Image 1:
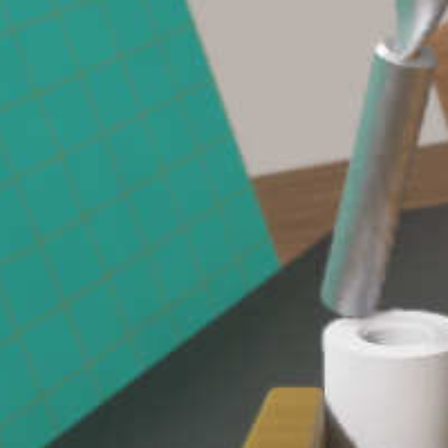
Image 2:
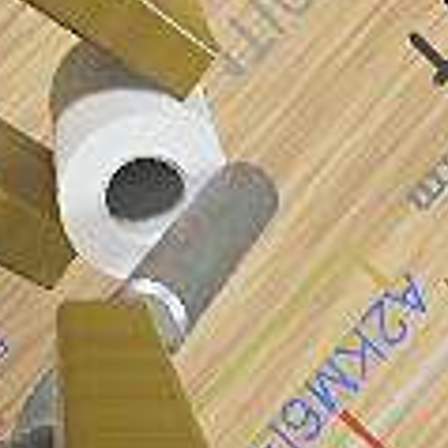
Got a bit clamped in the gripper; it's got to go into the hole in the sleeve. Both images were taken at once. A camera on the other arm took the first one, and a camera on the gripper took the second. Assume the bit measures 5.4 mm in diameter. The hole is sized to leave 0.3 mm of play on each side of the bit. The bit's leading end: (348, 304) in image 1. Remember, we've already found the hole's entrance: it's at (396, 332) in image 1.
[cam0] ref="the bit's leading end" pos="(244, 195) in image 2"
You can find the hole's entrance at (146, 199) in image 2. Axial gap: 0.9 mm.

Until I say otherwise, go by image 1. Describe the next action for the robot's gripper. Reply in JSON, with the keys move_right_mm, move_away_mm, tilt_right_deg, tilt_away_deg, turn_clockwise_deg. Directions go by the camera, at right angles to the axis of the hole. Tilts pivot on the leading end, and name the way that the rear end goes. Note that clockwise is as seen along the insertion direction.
{"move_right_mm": 4.4, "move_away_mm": -5.7, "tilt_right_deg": -12, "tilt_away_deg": 17, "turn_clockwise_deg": 0}
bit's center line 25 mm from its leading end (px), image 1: (404, 63)
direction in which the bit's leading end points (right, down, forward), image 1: [-0.20, 0.86, 0.47]
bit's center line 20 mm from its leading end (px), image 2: (170, 288)
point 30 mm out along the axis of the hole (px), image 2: (179, 350)
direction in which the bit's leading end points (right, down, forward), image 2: [0.31, -0.21, 0.93]
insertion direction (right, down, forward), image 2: [-0.03, -0.21, 0.98]
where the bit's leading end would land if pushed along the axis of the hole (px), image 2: (243, 191)
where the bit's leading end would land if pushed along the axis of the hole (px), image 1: (348, 313)
